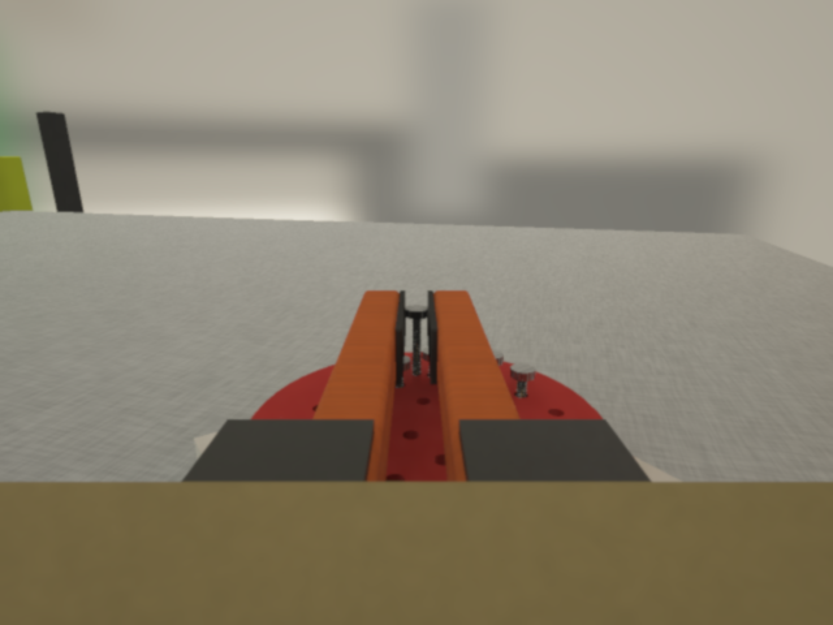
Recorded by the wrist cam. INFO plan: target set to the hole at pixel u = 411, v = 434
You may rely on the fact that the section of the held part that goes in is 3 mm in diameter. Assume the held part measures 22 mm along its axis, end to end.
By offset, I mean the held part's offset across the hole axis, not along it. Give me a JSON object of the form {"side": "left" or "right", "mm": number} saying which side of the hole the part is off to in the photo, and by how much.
{"side": "right", "mm": 1.6}

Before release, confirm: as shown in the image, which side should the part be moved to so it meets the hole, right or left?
Left

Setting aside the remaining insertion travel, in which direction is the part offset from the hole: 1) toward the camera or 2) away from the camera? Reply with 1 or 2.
2
